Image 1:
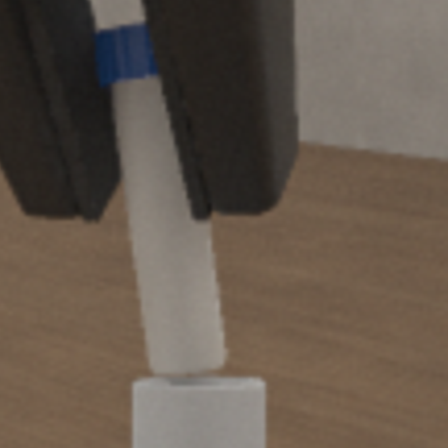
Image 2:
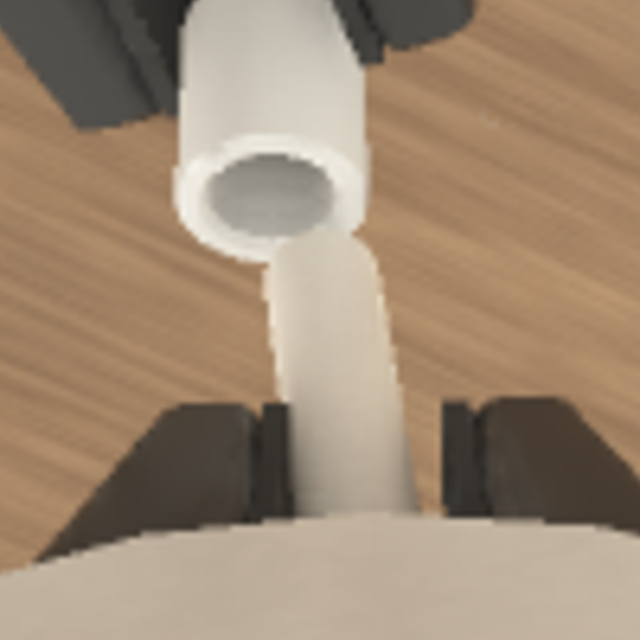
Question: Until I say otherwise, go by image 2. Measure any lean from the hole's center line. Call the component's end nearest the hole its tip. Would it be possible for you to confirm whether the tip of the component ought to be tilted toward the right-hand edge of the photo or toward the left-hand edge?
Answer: It ought to be tilted toward the right-hand edge.
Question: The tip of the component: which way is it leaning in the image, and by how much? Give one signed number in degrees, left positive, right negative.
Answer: 6°
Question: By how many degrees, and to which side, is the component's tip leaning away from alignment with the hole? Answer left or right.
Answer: 6 degrees, left
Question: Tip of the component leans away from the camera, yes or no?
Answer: Yes
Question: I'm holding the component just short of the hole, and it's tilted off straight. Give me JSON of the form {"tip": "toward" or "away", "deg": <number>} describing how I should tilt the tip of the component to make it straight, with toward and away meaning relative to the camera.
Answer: {"tip": "toward", "deg": 5}
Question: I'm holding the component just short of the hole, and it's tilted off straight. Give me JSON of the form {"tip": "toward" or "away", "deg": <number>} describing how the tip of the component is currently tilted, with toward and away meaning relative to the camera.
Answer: {"tip": "away", "deg": 5}
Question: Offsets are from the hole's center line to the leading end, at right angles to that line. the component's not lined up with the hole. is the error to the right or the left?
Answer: to the right
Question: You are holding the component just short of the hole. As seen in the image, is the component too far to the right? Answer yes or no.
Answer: Yes
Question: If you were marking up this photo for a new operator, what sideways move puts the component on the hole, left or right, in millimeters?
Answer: Left, 3.3 mm
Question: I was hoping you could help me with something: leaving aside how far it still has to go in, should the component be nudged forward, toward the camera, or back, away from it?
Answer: forward
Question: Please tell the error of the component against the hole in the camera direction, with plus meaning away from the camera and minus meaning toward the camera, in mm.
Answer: +5.9 mm
